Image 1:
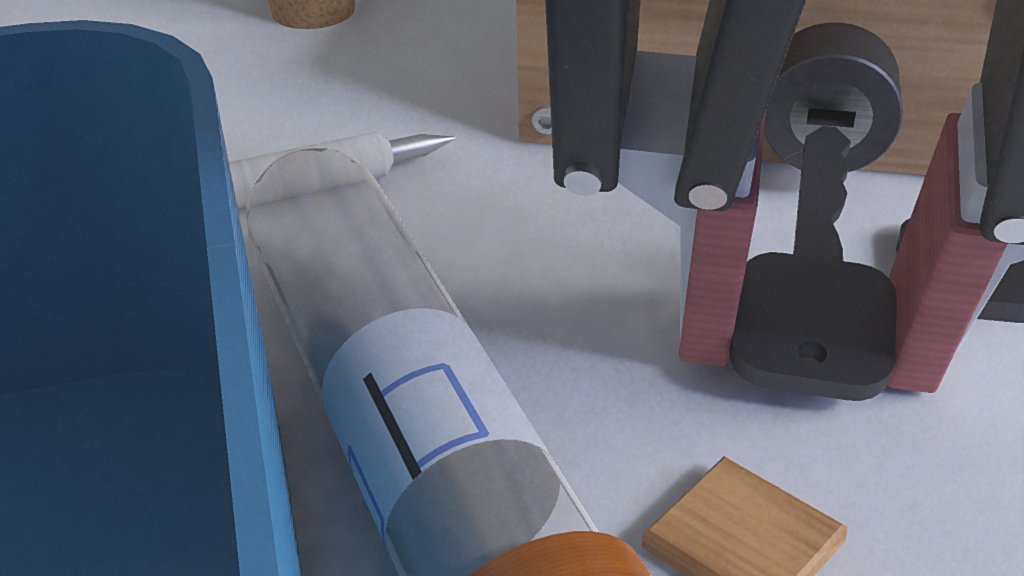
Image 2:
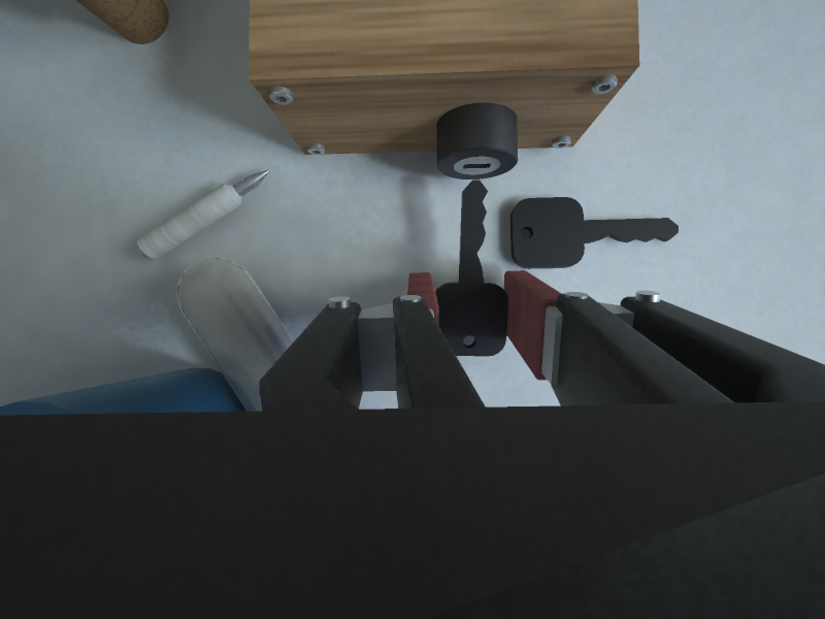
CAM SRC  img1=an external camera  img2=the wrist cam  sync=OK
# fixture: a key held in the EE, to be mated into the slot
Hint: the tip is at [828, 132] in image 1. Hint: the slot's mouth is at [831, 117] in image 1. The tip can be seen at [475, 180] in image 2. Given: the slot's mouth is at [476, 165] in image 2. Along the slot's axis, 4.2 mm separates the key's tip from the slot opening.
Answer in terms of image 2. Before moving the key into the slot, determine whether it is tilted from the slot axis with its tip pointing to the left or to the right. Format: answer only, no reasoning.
right
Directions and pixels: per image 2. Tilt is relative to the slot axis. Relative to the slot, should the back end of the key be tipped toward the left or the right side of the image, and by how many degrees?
Toward the right side, 3 degrees
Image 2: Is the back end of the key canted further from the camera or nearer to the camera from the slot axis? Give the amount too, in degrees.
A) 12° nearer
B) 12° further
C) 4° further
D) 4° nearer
B
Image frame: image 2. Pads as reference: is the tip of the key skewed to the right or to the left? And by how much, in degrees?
right, 2°
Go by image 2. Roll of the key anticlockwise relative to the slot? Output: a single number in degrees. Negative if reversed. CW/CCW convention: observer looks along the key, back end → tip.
-2
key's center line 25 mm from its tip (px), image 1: [819, 243]
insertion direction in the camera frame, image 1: [0.19, -0.61, 0.77]
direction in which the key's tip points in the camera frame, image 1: [0.21, -0.75, 0.62]
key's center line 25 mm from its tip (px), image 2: [471, 267]
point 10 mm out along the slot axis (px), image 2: [477, 200]
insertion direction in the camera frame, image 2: [-0.01, -1.00, 0.03]
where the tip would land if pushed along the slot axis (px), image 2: [475, 166]
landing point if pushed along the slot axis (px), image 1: [828, 119]
